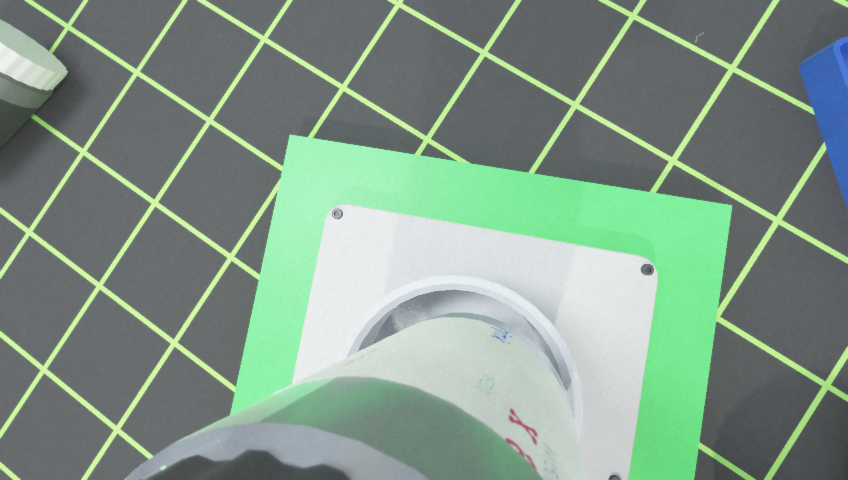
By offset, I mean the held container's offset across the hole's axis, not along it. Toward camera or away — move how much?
1.0 mm toward the camera.
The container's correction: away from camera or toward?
Toward the camera.
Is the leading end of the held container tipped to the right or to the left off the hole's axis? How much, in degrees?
right, 11°
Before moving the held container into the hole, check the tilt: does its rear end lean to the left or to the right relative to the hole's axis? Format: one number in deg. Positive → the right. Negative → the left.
-11
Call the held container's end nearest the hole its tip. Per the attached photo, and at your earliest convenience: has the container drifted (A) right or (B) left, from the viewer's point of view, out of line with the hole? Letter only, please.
A
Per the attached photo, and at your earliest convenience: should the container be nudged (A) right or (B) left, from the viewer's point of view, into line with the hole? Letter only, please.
B
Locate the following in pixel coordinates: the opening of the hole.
[453, 402]
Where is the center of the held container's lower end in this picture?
[465, 413]
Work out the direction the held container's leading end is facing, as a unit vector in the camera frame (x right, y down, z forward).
[0.27, 0.08, 0.96]
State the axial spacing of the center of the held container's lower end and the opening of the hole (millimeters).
4.9 mm
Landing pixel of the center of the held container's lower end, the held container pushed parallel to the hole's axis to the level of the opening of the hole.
[465, 406]
